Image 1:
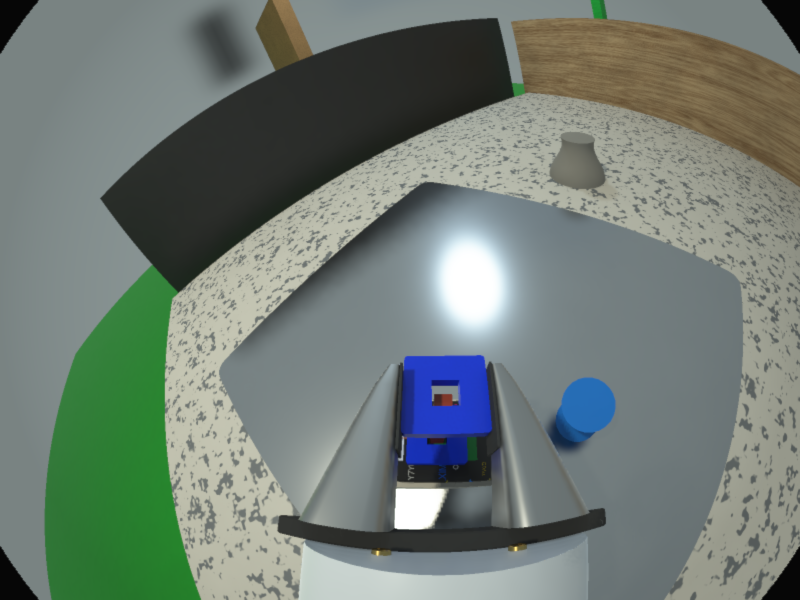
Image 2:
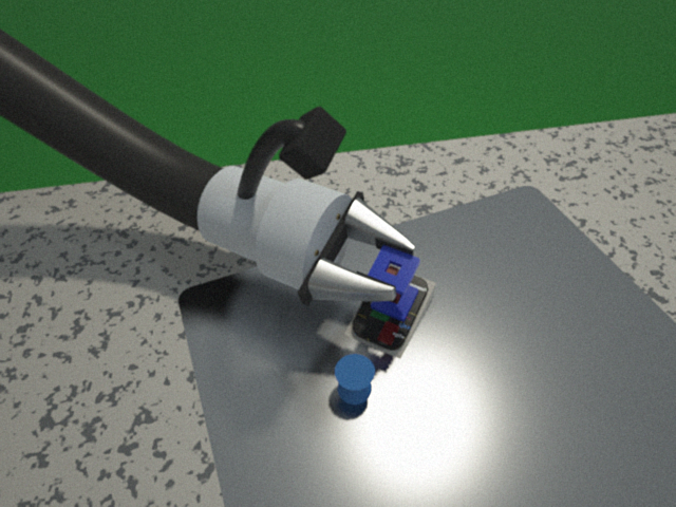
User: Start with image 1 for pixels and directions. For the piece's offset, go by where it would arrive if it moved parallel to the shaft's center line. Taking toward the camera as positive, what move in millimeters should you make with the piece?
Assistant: 2 mm
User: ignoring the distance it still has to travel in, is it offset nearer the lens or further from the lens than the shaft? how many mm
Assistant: further from the lens, 2 mm
